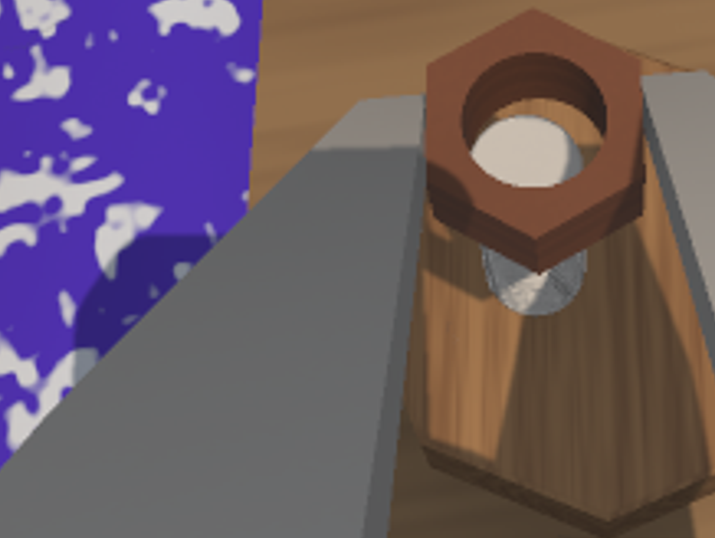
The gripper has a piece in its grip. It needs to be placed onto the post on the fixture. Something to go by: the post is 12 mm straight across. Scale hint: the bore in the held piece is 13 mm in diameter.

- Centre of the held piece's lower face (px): (538, 162)
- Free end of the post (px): (524, 165)
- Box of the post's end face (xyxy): [468, 113, 581, 219]
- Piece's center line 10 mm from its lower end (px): (534, 119)
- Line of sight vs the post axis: 22°
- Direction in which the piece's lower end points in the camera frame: [0.05, 0.48, 0.88]
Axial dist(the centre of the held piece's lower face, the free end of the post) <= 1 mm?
No
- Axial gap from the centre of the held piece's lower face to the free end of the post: 11.4 mm
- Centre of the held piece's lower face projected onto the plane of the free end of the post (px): (541, 204)
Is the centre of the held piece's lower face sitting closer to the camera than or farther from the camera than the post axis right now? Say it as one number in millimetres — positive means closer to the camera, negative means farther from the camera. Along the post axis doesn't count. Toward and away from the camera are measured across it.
4.3
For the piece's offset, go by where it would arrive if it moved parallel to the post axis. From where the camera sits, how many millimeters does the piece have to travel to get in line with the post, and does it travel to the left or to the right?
1.3 mm, to the left
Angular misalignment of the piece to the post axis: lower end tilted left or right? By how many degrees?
0°
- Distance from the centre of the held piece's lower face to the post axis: 4.5 mm
